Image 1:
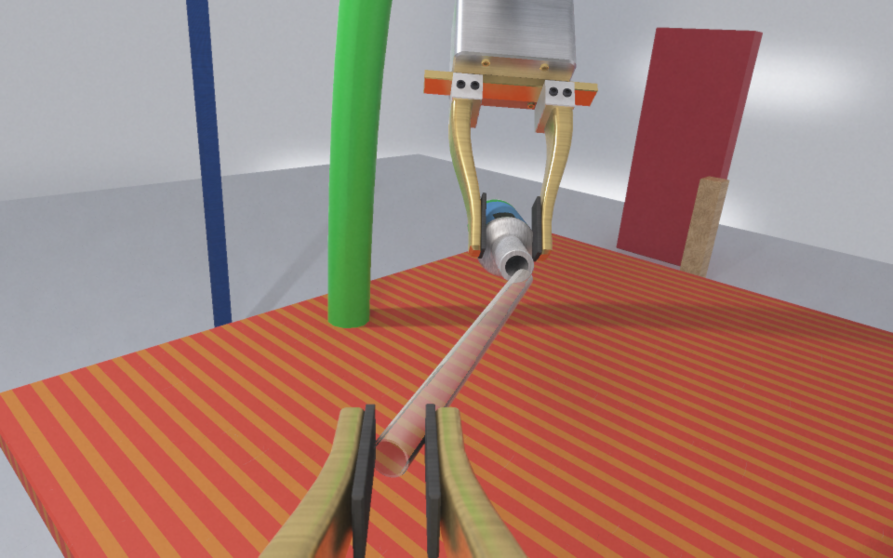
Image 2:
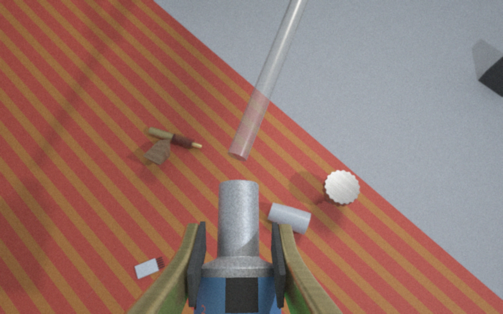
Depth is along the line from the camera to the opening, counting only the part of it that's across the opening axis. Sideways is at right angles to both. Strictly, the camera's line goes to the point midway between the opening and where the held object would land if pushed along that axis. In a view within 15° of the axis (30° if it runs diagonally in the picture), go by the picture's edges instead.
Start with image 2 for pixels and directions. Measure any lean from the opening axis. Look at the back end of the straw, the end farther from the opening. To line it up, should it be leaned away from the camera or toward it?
Away
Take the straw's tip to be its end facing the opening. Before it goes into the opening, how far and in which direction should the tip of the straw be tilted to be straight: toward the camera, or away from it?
3° toward the camera
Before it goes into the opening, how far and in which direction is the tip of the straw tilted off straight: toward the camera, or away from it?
3° away from the camera
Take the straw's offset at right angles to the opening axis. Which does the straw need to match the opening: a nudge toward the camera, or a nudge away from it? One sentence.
It needs a nudge toward the camera.
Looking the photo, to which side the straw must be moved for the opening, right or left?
Right
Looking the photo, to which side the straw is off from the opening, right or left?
Left
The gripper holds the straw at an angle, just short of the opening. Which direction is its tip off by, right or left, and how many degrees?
Left, 21 degrees
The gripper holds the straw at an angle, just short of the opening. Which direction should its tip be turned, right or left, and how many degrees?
Right, 21 degrees
